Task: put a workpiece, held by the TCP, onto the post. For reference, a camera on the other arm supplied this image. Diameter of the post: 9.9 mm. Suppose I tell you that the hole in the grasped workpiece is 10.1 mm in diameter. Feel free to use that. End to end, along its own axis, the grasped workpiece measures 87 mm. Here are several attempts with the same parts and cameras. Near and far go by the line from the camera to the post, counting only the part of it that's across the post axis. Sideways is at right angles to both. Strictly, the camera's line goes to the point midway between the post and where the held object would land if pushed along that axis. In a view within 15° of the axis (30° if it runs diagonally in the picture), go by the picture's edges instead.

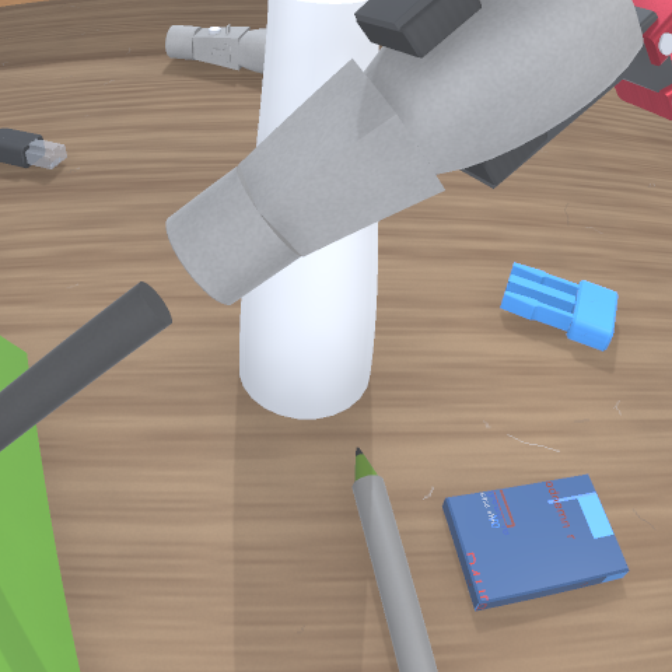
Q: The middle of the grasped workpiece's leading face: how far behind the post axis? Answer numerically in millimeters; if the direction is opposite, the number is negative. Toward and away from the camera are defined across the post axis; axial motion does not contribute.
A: -0.9
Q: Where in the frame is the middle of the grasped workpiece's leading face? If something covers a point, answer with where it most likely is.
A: (200, 260)
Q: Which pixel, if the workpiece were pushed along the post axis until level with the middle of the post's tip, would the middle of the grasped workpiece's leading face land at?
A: (150, 297)

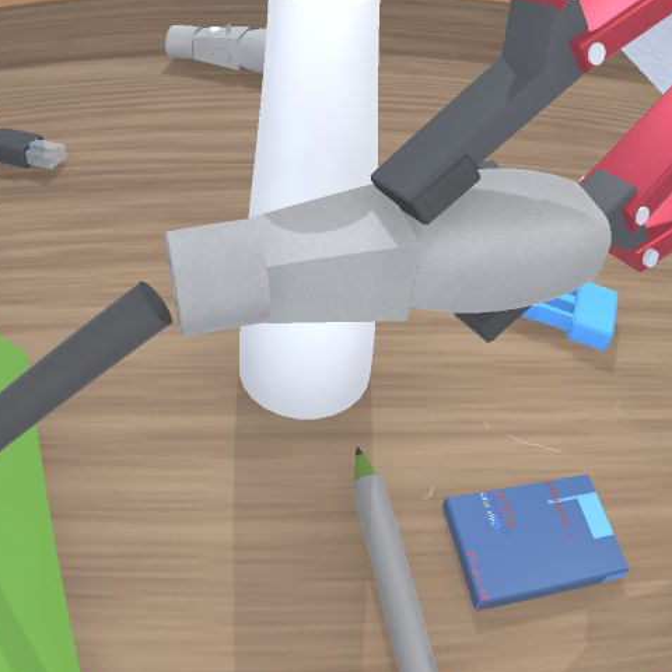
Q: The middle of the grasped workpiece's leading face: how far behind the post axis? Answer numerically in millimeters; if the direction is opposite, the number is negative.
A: -1.0
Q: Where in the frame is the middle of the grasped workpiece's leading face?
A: (173, 284)
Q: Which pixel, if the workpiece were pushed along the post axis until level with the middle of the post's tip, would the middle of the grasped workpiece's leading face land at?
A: (151, 300)

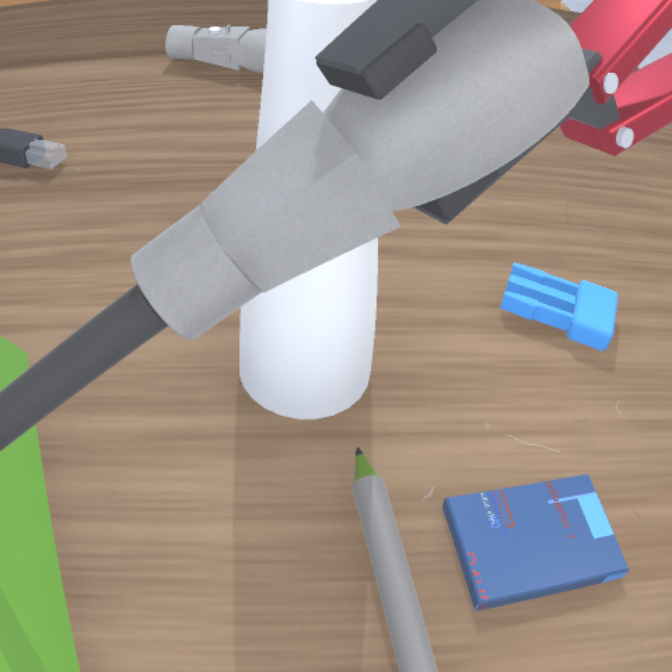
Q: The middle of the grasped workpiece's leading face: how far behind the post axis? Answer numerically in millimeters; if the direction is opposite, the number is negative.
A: 0.0
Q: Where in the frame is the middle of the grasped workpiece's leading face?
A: (163, 297)
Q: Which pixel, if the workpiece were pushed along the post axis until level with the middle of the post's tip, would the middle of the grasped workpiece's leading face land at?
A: (155, 302)

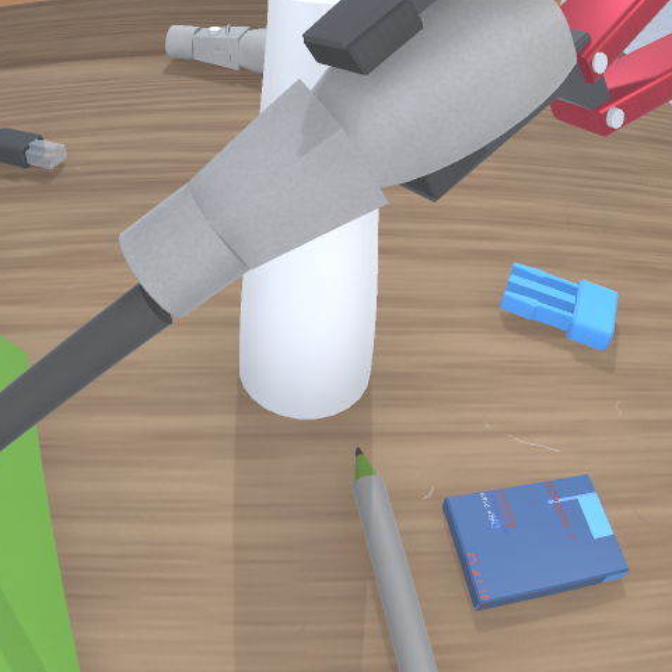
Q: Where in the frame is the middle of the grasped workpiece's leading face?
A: (151, 275)
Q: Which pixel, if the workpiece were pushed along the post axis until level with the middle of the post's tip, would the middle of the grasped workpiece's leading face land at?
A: (142, 282)

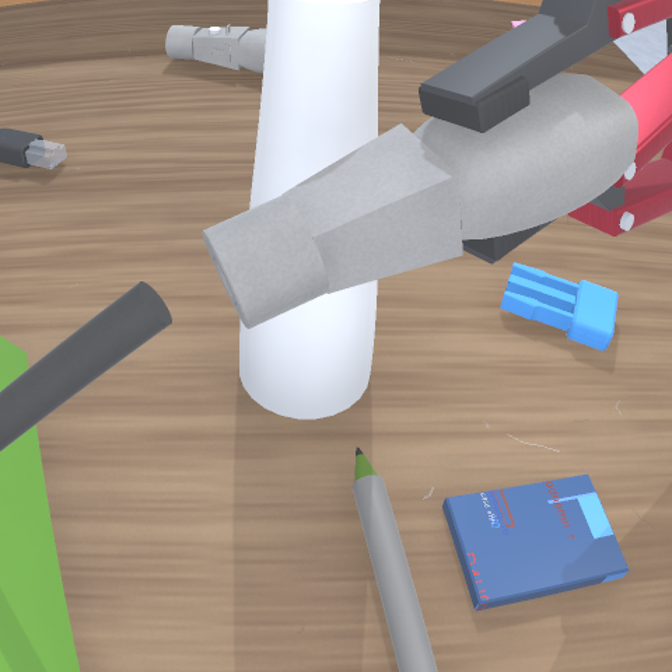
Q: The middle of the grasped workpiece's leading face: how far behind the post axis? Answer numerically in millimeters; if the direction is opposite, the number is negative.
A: -2.3
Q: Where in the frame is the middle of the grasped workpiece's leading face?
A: (224, 280)
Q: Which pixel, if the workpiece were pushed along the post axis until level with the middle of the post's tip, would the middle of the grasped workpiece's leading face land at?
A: (165, 322)

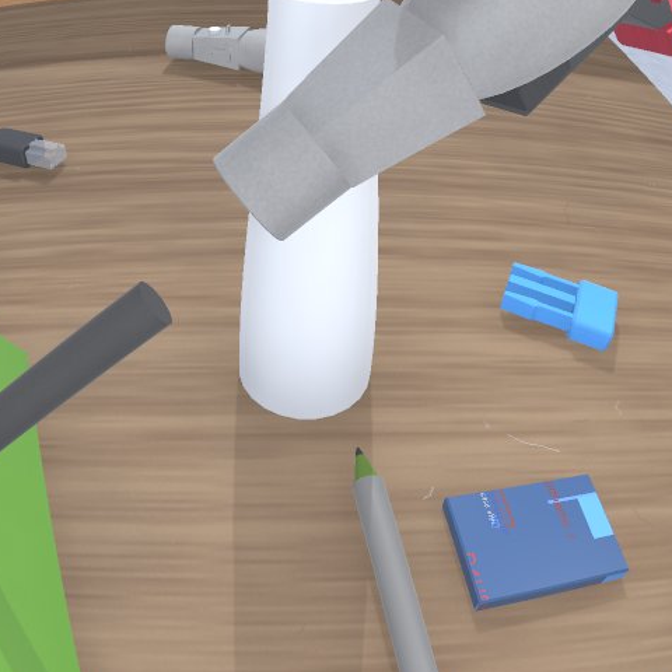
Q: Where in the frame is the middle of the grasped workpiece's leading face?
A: (247, 200)
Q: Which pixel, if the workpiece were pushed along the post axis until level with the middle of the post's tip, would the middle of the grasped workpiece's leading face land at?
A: (139, 279)

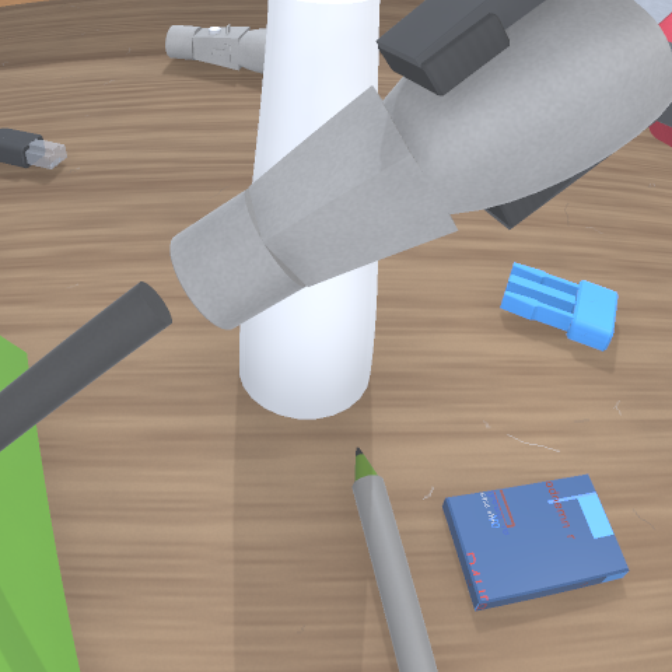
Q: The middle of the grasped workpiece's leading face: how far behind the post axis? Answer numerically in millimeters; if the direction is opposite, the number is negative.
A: -3.7
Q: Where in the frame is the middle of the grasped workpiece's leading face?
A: (203, 282)
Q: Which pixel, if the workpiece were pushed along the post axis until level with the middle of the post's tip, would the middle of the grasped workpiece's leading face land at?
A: (158, 315)

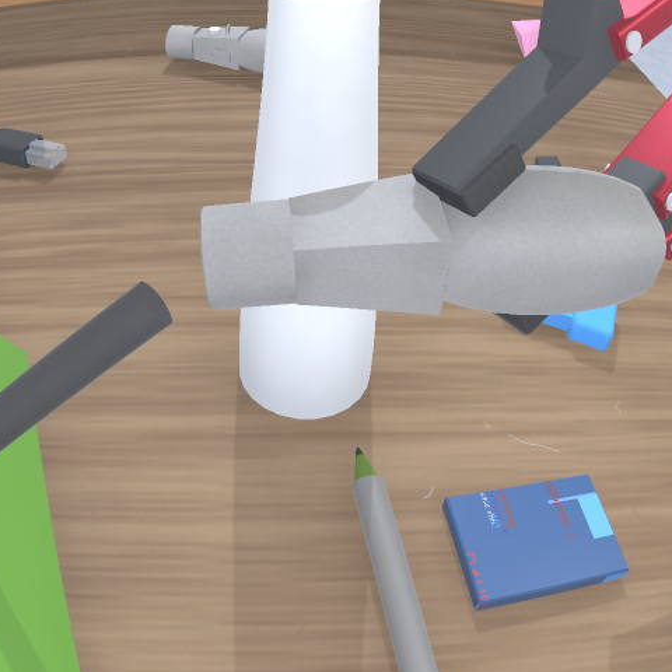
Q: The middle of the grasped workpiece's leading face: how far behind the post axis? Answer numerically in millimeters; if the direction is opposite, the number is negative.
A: 3.4
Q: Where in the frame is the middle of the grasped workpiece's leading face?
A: (207, 258)
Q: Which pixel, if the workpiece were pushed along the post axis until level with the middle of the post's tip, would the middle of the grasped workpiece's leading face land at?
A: (156, 295)
